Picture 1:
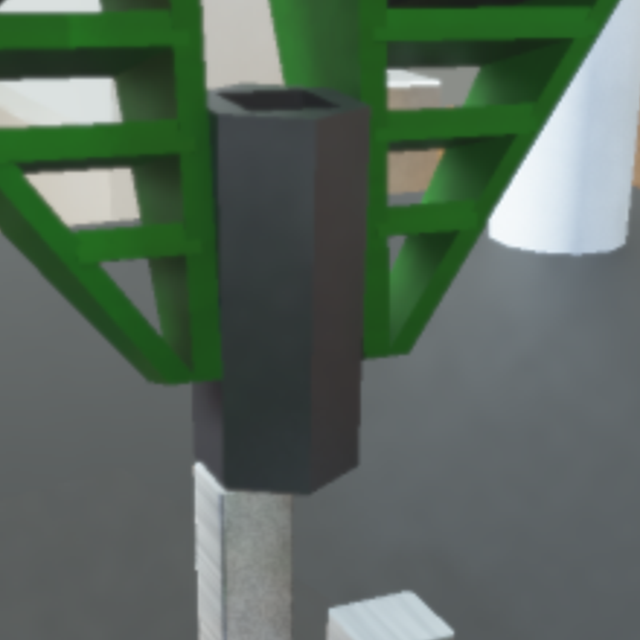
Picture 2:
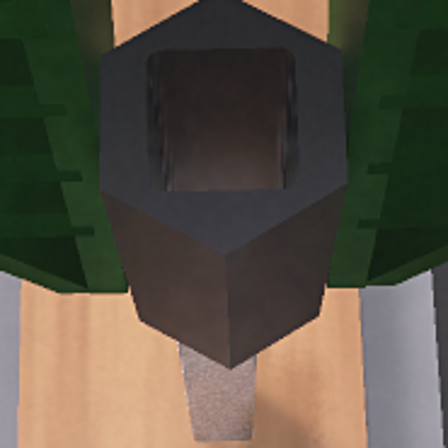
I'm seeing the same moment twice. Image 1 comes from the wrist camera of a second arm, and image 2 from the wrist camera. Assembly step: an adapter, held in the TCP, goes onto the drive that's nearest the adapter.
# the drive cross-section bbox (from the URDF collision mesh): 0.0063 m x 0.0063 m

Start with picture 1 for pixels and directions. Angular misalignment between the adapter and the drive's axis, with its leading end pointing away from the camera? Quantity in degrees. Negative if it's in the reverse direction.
+1
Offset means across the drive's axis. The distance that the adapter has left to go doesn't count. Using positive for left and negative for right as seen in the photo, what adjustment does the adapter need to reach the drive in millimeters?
+3 mm
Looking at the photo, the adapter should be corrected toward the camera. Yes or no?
No
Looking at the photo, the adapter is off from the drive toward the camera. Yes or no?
Yes
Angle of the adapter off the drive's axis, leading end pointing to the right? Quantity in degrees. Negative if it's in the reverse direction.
0
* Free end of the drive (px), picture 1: [243, 472]
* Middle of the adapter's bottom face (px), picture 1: [276, 464]
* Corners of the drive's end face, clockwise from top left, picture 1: [192, 464], [265, 452], [296, 481], [220, 494]
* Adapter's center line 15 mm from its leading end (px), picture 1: [276, 275]
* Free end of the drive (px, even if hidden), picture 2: [211, 214]
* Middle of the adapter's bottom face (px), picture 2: [228, 269]
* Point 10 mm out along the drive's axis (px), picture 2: [208, 161]
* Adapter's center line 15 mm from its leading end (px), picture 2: [225, 198]
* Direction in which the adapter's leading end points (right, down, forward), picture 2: [0.01, 0.30, 0.95]
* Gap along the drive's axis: 2 mm
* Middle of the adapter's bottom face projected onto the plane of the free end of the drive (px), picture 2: [228, 279]
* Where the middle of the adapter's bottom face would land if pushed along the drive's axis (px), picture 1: [276, 492]
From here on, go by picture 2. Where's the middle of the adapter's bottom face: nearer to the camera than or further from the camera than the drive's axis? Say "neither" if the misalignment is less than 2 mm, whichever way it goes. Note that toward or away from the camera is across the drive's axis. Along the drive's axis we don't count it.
Nearer
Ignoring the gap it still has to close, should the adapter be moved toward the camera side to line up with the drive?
No
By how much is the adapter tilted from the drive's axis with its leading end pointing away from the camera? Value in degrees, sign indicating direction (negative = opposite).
+1
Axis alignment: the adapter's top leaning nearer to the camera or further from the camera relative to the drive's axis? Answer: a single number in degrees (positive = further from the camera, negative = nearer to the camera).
-1
